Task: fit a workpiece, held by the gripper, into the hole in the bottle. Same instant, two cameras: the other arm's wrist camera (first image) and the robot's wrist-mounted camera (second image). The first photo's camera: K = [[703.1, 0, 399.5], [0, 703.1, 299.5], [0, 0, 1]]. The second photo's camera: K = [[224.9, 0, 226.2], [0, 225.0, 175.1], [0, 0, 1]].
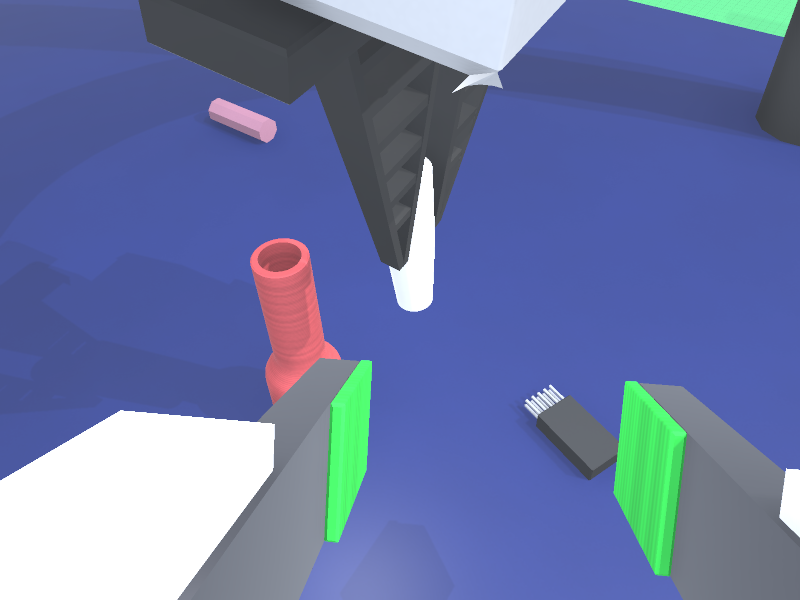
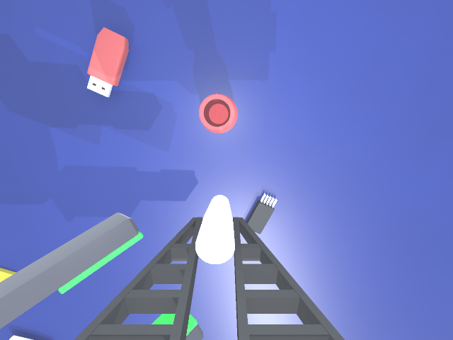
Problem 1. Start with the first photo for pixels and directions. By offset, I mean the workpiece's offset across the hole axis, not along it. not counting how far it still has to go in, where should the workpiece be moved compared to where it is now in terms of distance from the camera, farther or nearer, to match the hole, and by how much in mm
farther, 24.3 mm

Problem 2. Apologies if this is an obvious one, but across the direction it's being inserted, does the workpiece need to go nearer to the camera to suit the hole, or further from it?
further

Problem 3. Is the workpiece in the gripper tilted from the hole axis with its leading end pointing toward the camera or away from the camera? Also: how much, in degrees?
0°
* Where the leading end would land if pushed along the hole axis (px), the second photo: [220, 201]
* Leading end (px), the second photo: [220, 203]
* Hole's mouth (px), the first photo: [279, 256]
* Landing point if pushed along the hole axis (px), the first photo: [415, 307]
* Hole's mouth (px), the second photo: [217, 113]
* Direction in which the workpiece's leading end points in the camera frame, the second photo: [0.01, -0.22, 0.97]
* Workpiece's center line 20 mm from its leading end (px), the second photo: [217, 222]

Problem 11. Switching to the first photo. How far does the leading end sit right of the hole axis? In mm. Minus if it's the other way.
32.0

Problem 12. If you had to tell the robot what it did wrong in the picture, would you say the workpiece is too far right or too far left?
I'd say it's too far right.
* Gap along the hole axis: 3.0 mm
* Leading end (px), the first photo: [414, 298]
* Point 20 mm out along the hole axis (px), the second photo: [215, 112]
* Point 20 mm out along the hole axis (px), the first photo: [266, 195]
